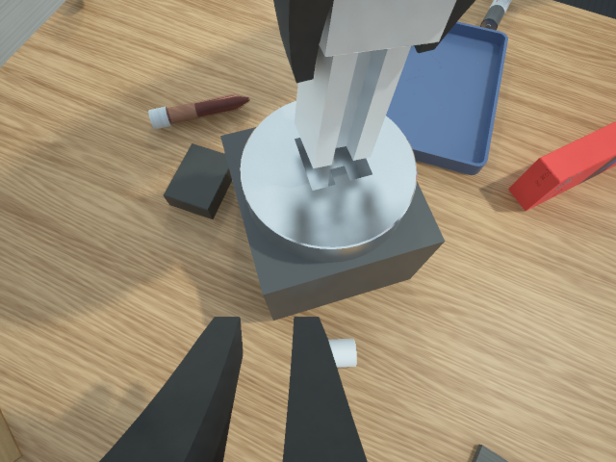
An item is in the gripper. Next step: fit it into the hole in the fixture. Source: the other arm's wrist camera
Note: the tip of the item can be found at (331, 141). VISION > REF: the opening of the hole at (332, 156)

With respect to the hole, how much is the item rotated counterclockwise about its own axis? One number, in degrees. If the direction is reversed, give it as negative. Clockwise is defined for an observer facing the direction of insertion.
1
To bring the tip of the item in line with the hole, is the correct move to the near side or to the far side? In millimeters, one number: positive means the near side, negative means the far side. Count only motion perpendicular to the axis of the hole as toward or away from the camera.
-1
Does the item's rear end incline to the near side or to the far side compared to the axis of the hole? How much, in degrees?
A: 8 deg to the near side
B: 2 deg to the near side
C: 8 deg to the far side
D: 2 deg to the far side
C
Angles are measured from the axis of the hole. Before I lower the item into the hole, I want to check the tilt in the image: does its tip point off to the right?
No
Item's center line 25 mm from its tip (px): (341, 98)
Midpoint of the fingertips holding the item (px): (360, 53)
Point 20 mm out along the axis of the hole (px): (335, 131)
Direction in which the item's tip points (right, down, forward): [-0.10, 0.49, 0.87]
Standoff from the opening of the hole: 13 mm
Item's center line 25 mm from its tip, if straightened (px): (335, 104)
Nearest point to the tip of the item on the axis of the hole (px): (334, 140)
